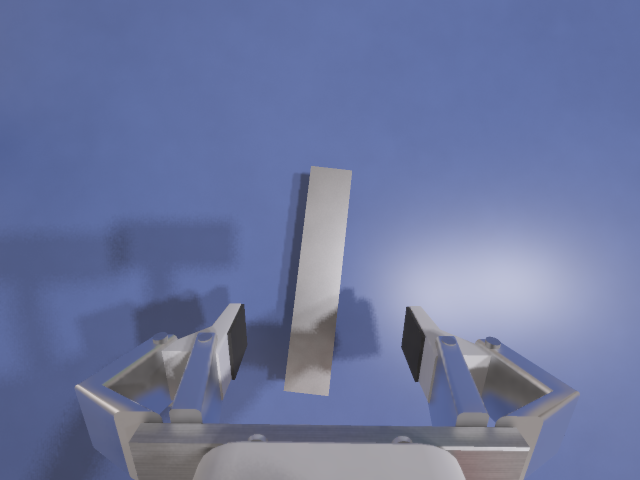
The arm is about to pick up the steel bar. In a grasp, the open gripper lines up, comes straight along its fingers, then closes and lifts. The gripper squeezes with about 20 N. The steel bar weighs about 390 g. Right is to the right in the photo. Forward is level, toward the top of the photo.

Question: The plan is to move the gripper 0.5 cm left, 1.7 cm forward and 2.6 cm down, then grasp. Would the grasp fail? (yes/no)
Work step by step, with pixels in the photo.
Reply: Open fingertips: [248, 282] and [378, 284]
Their height above the table: 2.5 cm
Way in: clear.
Between the pads: nothing. They close 0.5 cm short of it.
Answer: yes

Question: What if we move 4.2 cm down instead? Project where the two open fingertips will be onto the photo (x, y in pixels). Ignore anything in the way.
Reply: [263, 311] and [382, 313]

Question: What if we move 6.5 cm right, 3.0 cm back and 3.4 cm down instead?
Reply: [379, 369] and [505, 371]

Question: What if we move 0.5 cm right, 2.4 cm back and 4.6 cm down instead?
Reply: [272, 353] and [390, 354]
